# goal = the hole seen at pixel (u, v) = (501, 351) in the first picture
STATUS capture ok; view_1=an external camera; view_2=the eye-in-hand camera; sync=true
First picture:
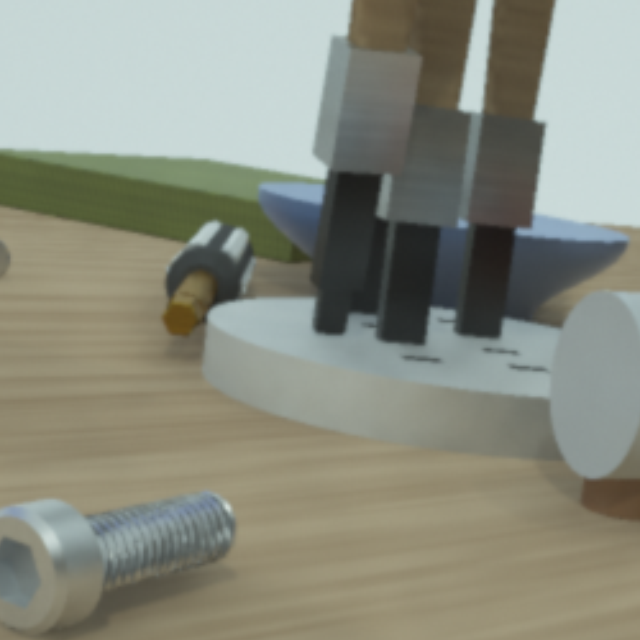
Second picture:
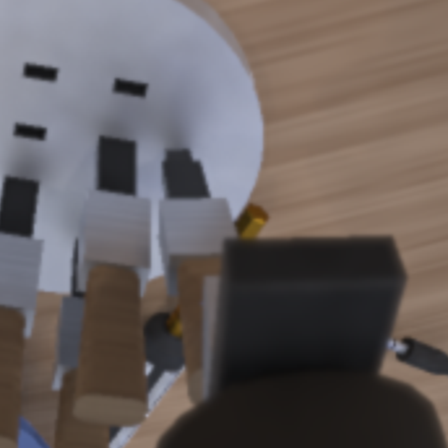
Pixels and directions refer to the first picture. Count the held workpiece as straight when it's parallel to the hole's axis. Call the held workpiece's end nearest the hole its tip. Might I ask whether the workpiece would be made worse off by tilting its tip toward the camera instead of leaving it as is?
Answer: No
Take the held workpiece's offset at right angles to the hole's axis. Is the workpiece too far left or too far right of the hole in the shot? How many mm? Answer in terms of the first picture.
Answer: Left, 32 mm
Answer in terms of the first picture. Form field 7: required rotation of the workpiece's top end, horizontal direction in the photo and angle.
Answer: Left, 3°
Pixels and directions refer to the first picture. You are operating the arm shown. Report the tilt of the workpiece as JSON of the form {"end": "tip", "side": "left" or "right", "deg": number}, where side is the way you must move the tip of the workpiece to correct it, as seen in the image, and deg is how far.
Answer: {"end": "tip", "side": "right", "deg": 3}
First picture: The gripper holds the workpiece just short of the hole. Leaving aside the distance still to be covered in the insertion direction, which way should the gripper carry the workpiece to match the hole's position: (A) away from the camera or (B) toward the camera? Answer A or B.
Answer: A
